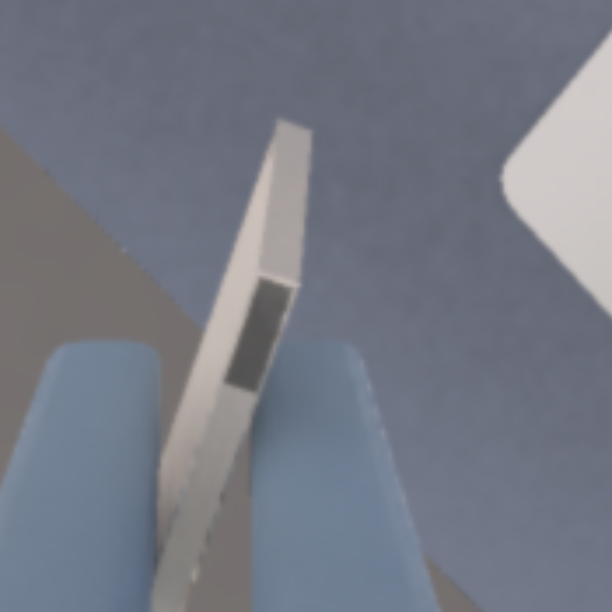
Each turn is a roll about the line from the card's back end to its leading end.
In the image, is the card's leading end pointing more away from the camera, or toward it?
Away

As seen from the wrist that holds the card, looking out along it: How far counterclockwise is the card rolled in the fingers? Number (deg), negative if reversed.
-19

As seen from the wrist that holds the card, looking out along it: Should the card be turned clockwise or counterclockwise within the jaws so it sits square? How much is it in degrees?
Counterclockwise, 19 degrees
